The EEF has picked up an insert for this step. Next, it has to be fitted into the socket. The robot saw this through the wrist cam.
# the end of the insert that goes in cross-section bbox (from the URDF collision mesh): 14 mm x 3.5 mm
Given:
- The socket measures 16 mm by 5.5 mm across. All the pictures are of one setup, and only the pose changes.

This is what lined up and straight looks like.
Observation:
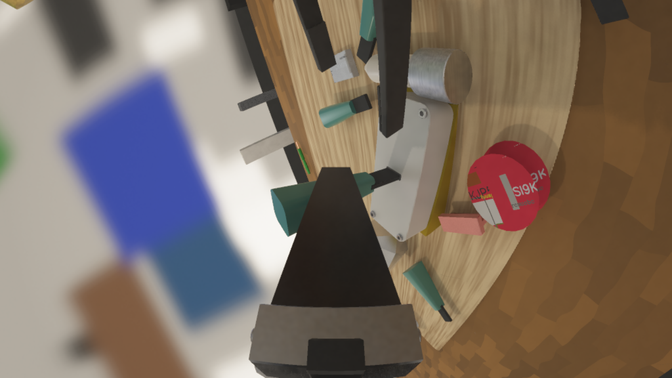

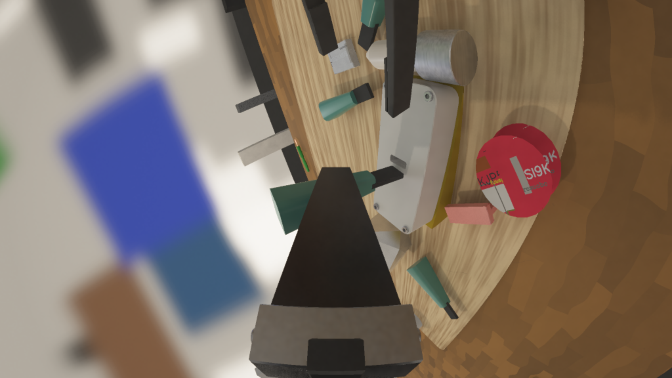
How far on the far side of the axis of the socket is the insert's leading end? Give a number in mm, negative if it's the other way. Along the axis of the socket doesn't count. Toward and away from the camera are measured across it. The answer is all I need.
3
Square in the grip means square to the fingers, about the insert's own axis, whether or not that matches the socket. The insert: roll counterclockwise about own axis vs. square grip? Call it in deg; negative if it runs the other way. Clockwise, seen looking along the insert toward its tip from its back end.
0
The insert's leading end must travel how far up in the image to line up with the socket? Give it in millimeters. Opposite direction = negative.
6
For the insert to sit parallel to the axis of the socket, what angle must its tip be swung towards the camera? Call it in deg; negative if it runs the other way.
-8
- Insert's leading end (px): [397, 171]
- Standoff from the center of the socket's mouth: 1 mm

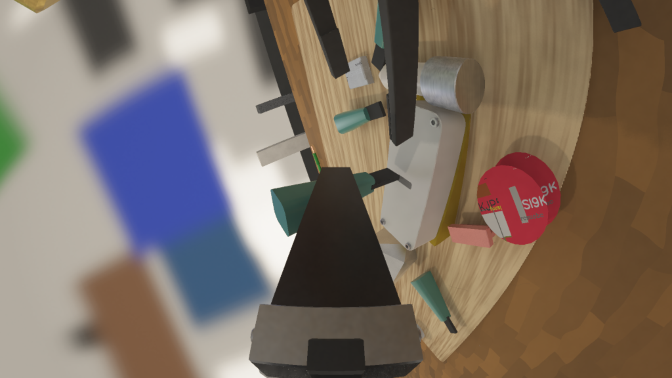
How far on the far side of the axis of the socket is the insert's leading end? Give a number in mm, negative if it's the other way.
3
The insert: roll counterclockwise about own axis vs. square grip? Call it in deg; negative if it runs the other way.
0
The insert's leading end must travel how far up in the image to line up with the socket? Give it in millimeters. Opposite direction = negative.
-8
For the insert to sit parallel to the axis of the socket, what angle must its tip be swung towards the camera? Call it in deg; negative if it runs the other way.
3
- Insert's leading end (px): [393, 173]
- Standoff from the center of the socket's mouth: 5 mm

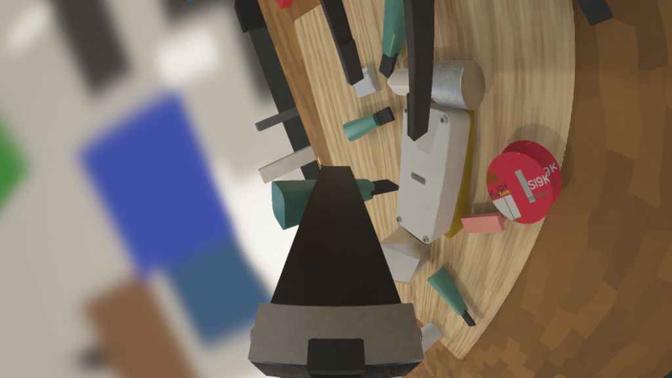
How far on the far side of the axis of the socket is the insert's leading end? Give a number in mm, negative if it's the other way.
3
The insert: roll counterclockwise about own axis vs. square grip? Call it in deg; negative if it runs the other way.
5
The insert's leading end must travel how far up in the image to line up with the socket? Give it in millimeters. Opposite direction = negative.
-2
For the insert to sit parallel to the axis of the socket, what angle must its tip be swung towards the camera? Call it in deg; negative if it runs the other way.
6
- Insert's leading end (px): [392, 184]
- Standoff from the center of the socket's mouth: 23 mm

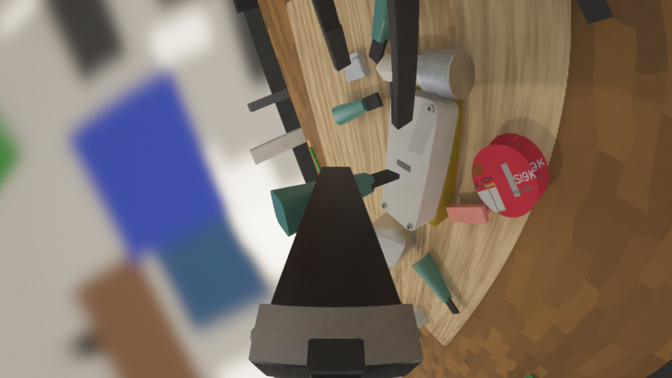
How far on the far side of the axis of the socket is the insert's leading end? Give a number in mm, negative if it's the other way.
-4
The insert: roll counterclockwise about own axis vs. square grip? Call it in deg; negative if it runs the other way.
9
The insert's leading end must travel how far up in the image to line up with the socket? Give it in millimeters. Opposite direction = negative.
3
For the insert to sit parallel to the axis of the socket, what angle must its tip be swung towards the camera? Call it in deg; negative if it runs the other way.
2
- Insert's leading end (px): [393, 173]
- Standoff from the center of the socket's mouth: 16 mm

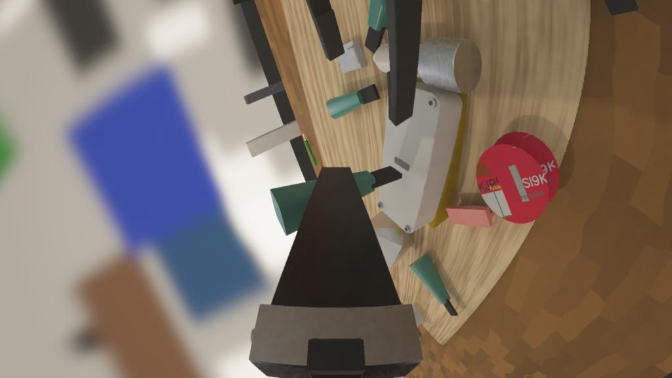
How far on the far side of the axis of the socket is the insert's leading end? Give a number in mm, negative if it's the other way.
2
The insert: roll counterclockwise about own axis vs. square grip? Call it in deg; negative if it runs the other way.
0
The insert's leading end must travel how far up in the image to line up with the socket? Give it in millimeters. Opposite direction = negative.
4
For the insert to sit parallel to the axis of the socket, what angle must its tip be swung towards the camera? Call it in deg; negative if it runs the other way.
-3
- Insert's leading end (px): [396, 171]
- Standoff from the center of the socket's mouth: 6 mm

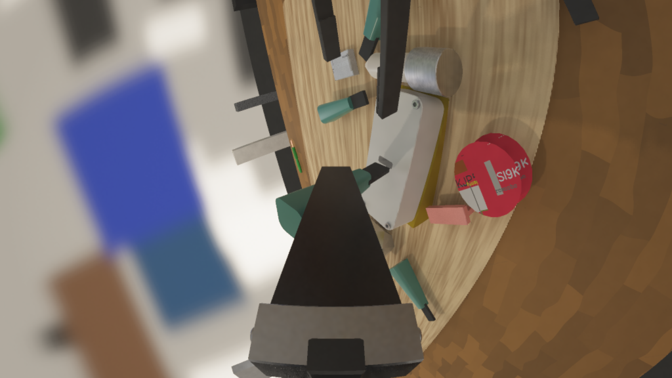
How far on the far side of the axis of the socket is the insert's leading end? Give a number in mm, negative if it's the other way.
-1
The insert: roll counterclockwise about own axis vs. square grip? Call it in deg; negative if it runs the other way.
-1
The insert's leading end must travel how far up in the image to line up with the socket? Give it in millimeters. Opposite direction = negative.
3
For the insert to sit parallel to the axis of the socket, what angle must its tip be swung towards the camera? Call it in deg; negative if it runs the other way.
10
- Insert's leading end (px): [382, 166]
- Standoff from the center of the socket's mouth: 5 mm

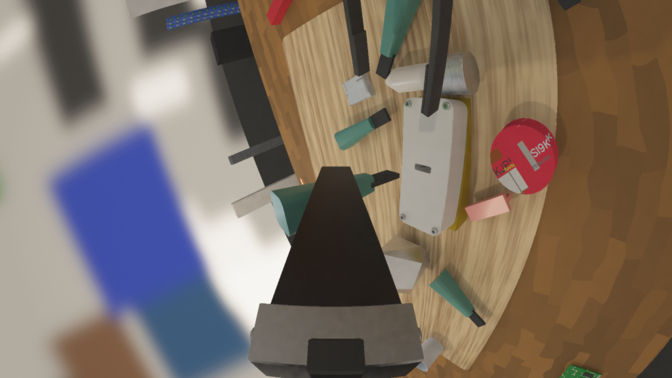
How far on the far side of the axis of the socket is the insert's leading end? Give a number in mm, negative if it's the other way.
5
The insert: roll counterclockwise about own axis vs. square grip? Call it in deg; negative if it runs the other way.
14
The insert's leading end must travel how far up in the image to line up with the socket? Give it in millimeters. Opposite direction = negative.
-2
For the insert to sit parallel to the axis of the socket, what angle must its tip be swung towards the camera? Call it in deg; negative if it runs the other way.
-7
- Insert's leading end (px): [393, 173]
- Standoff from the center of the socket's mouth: 29 mm
